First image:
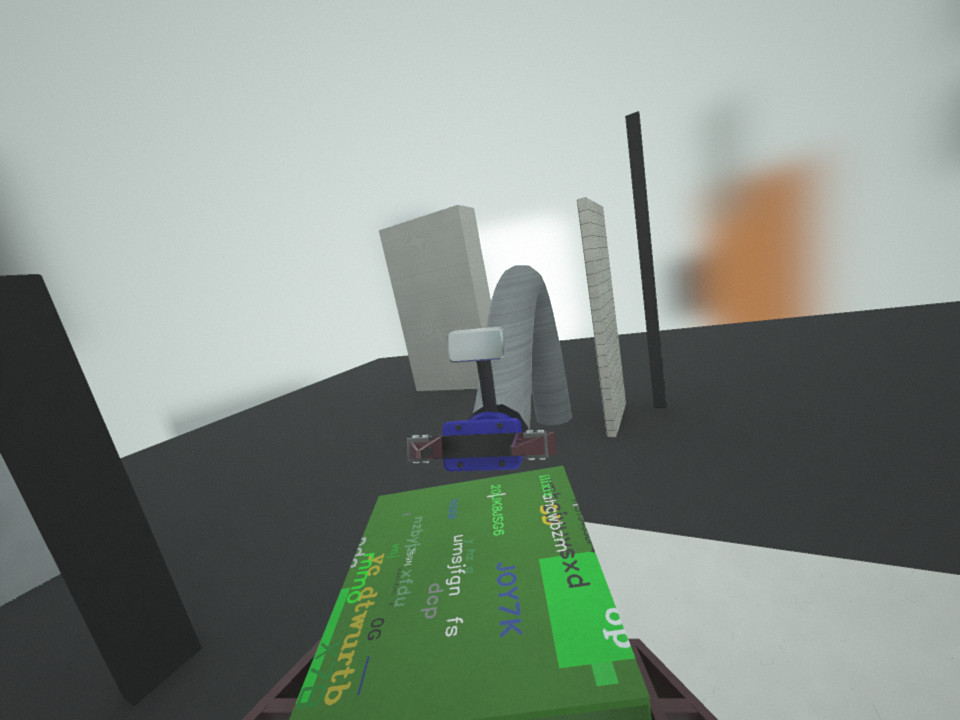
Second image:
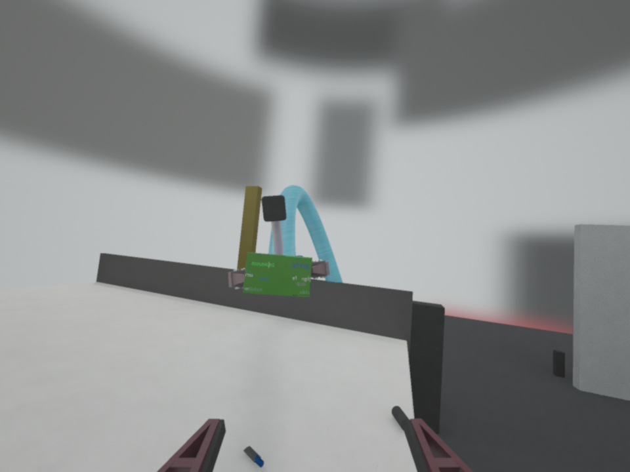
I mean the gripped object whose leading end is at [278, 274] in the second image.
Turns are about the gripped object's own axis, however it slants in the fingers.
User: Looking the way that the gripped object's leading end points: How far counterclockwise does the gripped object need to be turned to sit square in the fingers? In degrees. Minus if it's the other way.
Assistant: -11
